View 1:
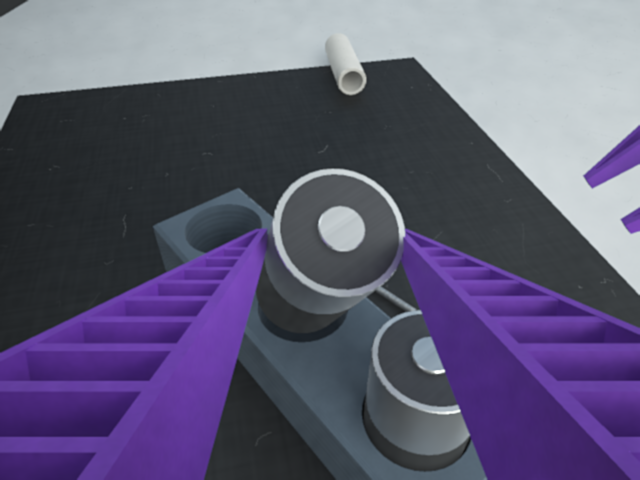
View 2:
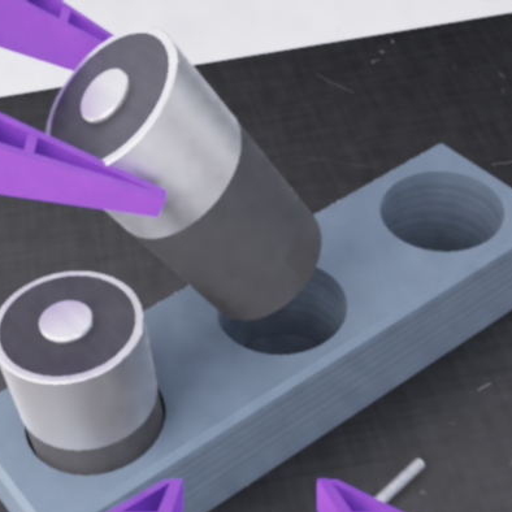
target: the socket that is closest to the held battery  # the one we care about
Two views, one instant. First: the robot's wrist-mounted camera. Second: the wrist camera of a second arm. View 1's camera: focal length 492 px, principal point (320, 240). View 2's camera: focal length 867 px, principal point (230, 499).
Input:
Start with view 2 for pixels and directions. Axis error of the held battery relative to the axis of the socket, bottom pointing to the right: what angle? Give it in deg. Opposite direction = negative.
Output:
29

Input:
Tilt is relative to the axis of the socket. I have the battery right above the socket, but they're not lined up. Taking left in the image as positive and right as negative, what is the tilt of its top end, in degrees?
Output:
29°

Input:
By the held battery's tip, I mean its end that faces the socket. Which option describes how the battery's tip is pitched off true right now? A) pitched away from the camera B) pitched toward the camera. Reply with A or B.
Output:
A

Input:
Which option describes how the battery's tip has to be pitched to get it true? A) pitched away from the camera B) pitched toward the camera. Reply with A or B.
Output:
B
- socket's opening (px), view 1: (303, 305)
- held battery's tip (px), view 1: (301, 286)
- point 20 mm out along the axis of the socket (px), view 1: (301, 268)
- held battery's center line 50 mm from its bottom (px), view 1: (331, 243)
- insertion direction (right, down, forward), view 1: [0.00, 0.74, 0.67]
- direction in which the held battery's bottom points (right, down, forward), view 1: [-0.19, 0.32, 0.93]
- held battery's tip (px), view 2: (263, 261)
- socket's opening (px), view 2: (281, 305)
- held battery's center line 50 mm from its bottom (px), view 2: (141, 134)
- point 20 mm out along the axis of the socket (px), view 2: (280, 246)
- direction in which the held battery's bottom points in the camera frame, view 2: [0.53, 0.31, 0.79]
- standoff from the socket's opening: 15.2 mm
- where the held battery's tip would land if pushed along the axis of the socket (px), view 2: (264, 305)
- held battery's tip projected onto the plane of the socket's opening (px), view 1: (302, 314)

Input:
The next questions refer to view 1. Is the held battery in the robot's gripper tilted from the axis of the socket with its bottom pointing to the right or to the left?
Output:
left

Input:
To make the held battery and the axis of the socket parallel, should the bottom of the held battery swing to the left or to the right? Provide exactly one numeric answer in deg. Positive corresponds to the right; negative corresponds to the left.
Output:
10
